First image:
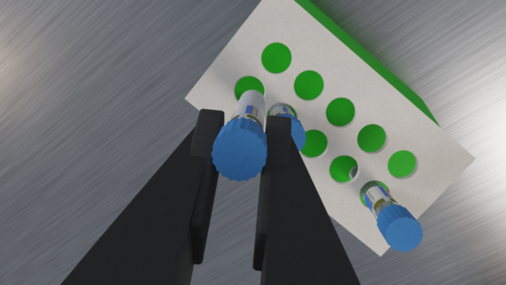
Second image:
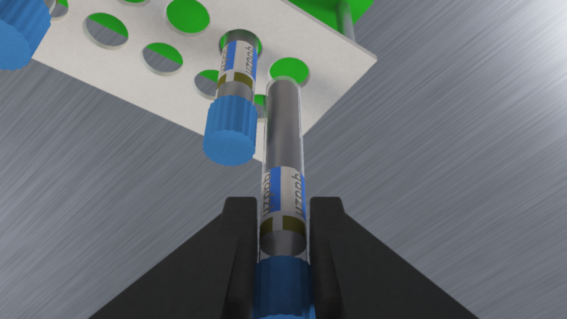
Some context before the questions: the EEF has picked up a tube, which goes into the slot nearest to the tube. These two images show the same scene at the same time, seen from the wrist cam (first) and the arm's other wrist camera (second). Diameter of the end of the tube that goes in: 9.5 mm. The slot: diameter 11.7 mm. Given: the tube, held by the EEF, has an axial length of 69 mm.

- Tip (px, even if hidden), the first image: [252, 102]
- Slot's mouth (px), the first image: [249, 91]
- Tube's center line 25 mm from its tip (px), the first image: [249, 115]
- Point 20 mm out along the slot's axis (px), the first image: [247, 97]
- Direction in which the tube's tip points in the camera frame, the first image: [0.04, -0.25, 0.97]
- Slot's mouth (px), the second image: [289, 74]
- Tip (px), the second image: [283, 88]
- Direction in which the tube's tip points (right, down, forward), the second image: [0.00, -0.71, 0.71]
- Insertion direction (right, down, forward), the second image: [0.01, -0.74, 0.68]
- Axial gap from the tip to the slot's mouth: 10 mm
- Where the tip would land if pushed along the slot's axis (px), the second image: [283, 66]
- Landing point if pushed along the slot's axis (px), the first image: [252, 99]
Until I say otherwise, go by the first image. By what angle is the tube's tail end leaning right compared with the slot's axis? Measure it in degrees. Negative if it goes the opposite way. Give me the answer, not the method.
-1
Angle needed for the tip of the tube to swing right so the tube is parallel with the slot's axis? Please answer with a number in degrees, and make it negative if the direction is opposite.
-1
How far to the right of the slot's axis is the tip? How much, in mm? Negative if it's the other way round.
1
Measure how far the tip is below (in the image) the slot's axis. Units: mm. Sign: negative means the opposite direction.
3
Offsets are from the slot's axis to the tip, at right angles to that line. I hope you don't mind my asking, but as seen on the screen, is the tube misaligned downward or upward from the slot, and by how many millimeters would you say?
Downward, 3 mm
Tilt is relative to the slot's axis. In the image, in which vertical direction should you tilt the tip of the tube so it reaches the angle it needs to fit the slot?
Down
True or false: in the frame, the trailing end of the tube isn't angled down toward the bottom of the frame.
False
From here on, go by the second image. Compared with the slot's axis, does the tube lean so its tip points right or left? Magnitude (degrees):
1° left
